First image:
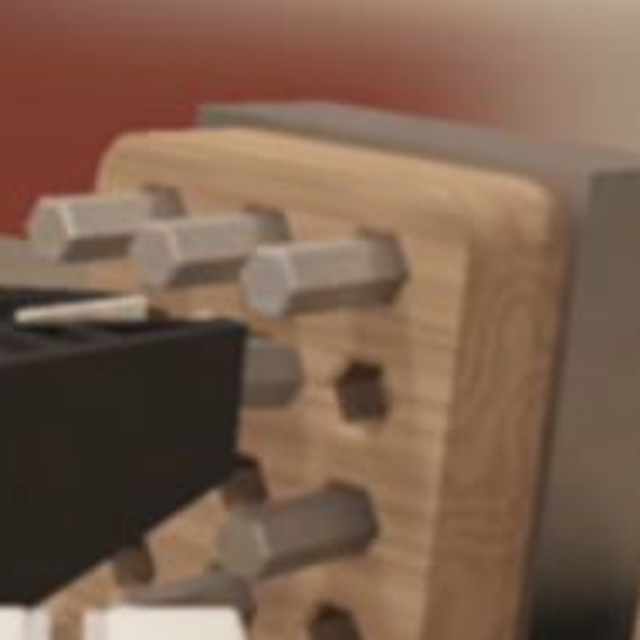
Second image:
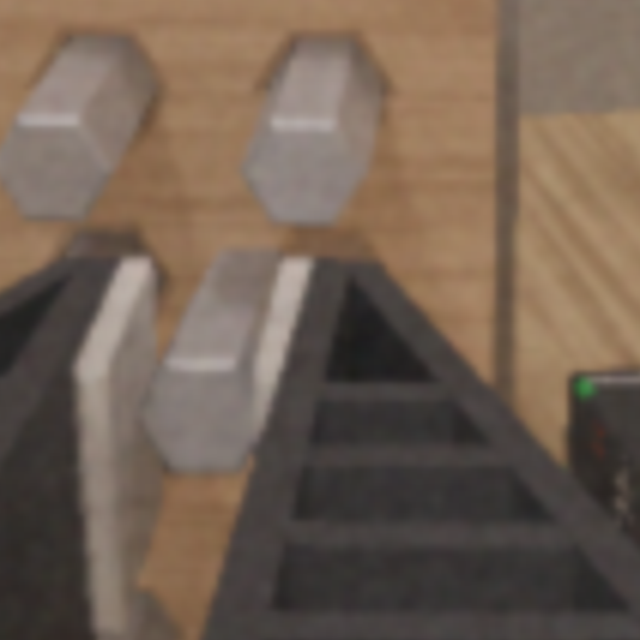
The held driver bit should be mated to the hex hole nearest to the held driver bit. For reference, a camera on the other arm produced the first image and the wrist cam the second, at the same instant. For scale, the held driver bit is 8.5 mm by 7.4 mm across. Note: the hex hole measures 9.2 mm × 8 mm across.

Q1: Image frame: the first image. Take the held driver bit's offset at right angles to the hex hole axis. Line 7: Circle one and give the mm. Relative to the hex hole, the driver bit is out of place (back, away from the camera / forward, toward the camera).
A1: Back, away from the camera, 3 mm

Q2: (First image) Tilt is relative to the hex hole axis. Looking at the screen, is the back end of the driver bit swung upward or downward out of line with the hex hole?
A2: upward

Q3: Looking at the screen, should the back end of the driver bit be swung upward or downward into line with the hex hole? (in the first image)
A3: downward

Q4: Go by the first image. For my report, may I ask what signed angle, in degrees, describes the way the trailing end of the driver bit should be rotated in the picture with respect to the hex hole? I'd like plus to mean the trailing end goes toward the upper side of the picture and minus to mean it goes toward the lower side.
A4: -6°

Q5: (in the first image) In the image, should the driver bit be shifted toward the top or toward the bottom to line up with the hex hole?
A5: Toward the bottom
